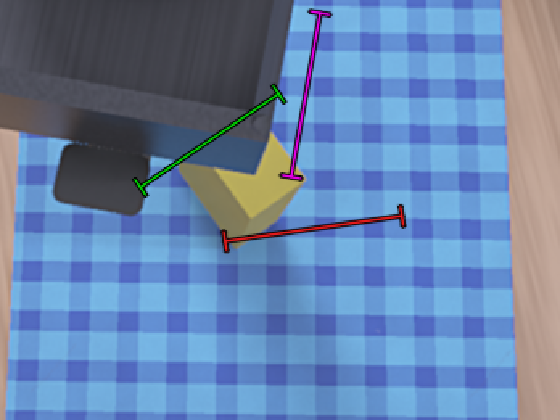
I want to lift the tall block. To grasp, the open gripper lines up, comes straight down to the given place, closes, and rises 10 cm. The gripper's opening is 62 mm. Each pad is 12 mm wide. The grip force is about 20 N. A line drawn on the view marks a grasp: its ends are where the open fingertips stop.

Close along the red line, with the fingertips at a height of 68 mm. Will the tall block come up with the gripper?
No
